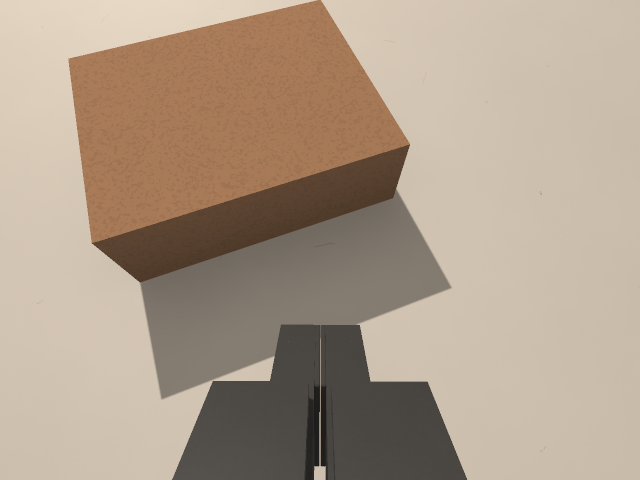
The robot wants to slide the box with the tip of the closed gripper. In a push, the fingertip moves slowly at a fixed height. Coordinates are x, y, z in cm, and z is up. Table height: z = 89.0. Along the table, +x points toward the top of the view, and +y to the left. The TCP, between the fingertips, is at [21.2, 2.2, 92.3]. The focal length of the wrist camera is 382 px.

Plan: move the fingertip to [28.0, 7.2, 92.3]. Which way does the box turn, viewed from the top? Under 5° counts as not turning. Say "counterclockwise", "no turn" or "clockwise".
clockwise
